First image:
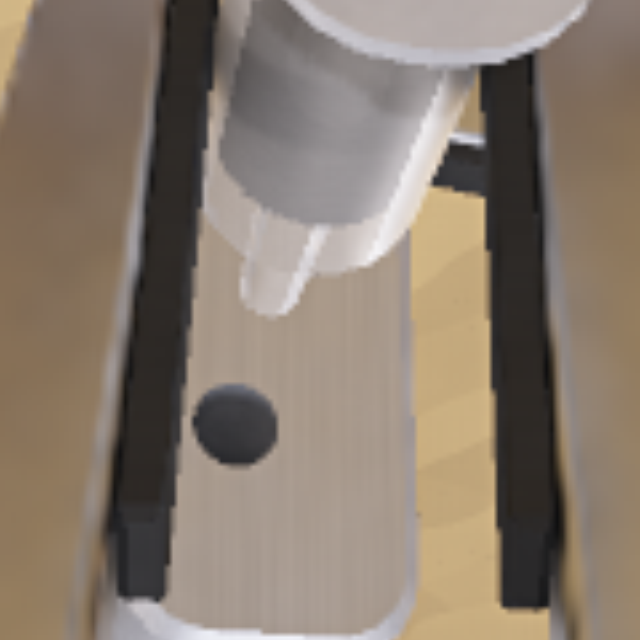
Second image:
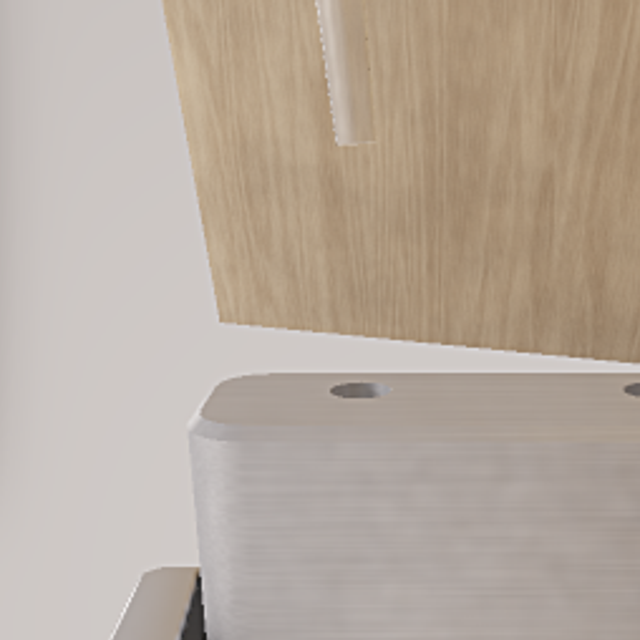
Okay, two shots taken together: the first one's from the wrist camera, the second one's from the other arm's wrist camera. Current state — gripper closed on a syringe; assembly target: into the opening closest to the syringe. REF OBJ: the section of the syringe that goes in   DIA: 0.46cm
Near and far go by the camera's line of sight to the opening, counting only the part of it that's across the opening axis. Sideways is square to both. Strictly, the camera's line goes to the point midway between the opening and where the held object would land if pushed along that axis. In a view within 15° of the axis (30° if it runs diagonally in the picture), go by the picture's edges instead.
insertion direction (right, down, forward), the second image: [0.00, 0.91, 0.42]
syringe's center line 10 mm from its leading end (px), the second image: (343, 25)
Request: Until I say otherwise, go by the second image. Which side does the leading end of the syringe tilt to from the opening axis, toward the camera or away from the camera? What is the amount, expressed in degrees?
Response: toward, 7 degrees
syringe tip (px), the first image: (269, 287)
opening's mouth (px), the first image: (235, 424)
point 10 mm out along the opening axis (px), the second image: (357, 286)
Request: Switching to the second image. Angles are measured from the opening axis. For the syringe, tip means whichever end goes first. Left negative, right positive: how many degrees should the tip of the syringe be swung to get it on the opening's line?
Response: -5°
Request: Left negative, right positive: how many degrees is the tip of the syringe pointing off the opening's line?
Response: 5°
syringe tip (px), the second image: (356, 143)
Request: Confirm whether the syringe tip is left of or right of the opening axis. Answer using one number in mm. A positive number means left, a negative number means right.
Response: -0.4
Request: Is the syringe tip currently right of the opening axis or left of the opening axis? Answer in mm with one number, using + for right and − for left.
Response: 0.4
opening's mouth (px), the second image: (360, 390)
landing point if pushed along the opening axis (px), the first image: (198, 419)
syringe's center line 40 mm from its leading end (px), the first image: (353, 22)
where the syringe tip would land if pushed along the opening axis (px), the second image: (364, 383)
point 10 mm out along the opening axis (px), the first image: (267, 370)
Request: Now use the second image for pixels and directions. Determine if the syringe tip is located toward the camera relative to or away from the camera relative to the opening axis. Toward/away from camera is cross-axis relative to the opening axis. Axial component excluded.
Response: away
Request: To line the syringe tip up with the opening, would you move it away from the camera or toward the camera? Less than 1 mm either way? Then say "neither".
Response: toward
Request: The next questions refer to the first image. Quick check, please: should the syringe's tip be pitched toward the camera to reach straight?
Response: Yes
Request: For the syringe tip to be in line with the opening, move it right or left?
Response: right
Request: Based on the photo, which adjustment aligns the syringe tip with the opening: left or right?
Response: right
